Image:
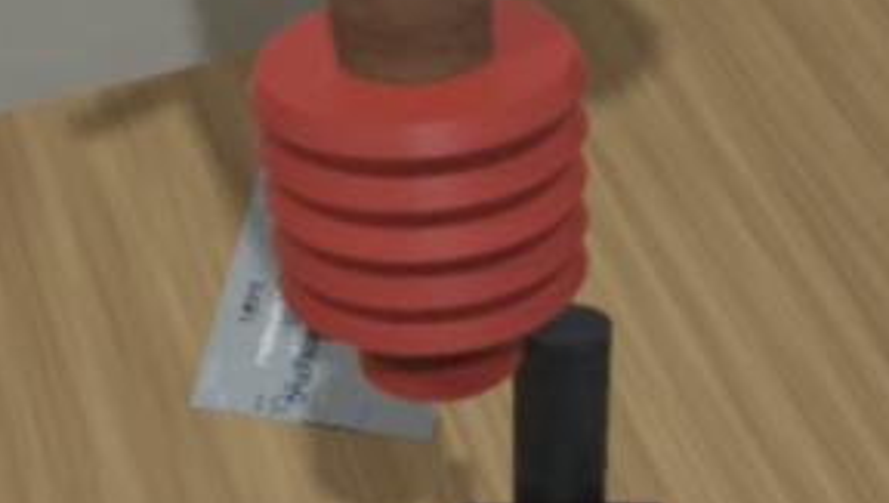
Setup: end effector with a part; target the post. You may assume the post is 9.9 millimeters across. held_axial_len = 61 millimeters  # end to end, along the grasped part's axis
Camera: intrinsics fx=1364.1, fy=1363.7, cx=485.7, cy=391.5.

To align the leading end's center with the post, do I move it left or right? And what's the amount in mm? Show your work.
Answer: Leading end at (440, 353), post at (562, 322)
Gap along the axis ≈ 2.0 mm
Pushed straight on, it lands at (441, 373)
Its miss has a component of 121.3 px left
Scale that way ≈ 10.47 px/mm
Offset = 121.3 / 10.47 = 11.6 mm
Final answer: 11.6 mm right
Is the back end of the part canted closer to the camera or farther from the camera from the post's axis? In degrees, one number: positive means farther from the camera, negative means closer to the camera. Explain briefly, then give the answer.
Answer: If it were straight, the part would be seen about 64° from end-on
It's seen about 54° from end-on
Its back end leans 64 - 54 = 10° closer to the camera, so its leading end points farther from the camera
Final answer: -10
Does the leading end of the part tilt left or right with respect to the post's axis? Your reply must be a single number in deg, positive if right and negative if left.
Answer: 2
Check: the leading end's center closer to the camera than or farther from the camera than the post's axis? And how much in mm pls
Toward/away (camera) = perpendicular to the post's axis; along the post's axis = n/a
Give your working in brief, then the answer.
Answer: Leading end at (440, 353), post at (562, 322)
Gap along the axis ≈ 2.0 mm
Pushed straight on, it lands at (441, 373)
Its miss has a component of 49.9 px closer to the camera
Scale that way ≈ 4.58 px/mm
Offset = 49.9 / 4.58 = 10.9 mm
Final answer: 10.9 mm closer
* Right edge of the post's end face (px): (612, 322)
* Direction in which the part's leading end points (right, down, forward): [0.05, 0.79, 0.61]
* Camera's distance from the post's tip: 13.5 cm
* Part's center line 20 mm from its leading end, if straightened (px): (435, 141)
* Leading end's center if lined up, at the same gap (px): (563, 304)
